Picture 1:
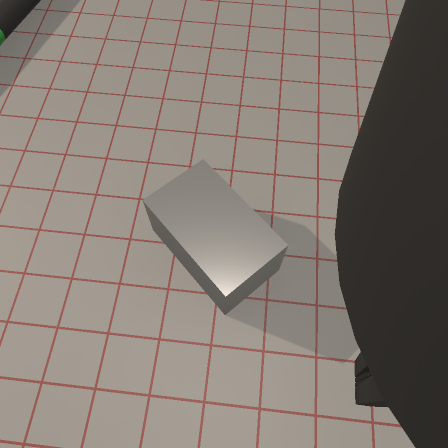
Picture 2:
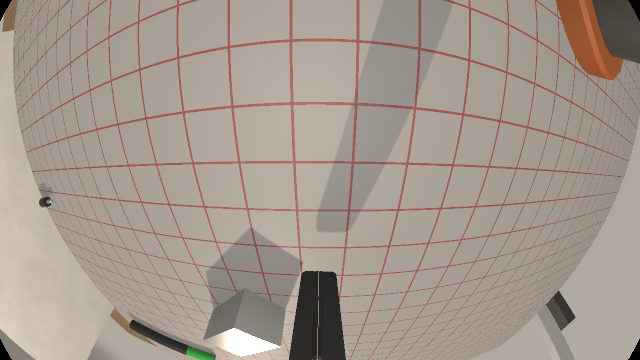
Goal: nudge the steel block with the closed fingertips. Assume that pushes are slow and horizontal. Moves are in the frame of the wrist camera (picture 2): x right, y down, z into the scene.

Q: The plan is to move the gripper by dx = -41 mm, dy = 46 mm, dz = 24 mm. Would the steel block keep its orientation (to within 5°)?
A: Yes

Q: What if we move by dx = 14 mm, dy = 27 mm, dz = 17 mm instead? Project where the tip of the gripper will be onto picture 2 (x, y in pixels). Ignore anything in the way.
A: [342, 301]

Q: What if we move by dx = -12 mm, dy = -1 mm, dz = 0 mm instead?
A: [295, 271]
